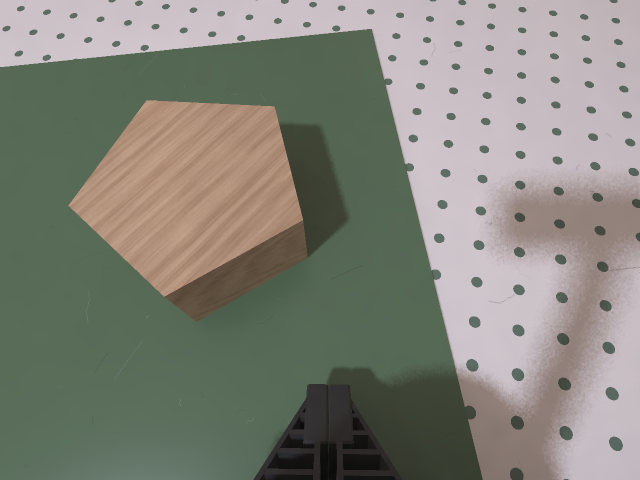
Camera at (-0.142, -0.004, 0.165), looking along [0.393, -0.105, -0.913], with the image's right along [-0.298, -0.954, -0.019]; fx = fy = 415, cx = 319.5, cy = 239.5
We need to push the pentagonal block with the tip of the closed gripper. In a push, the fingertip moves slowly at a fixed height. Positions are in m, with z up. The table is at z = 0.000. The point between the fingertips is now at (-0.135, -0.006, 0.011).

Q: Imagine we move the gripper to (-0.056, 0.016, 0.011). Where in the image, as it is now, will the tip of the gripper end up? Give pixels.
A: (219, 223)

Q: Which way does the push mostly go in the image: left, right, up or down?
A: up

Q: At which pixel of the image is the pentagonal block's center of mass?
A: (205, 203)

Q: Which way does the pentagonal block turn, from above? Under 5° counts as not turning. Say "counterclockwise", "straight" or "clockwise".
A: straight

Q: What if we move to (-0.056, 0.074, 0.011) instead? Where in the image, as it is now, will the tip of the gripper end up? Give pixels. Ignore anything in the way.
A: (77, 263)
